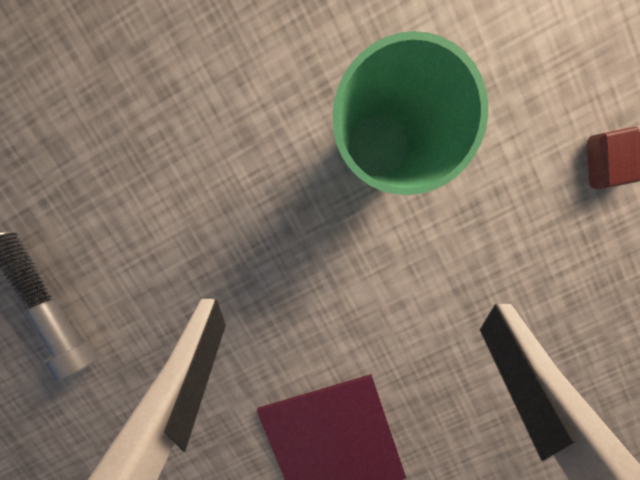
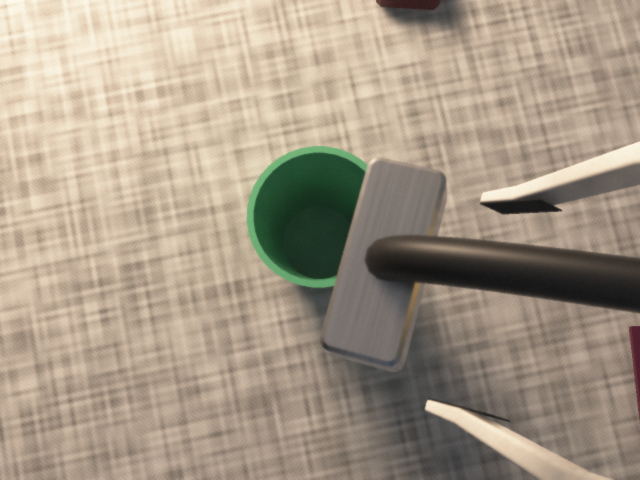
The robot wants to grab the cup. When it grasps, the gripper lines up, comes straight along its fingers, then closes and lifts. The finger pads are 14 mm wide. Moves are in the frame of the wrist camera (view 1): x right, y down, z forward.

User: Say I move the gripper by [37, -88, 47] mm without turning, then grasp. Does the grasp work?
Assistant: Yes

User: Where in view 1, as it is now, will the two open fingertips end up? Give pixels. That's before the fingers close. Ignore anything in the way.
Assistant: [328, 112] and [507, 113]

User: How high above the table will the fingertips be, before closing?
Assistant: 80 mm

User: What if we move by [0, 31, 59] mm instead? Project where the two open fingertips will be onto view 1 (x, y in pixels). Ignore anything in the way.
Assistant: [259, 343] and [422, 346]

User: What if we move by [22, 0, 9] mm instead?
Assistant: [291, 306] and [533, 310]
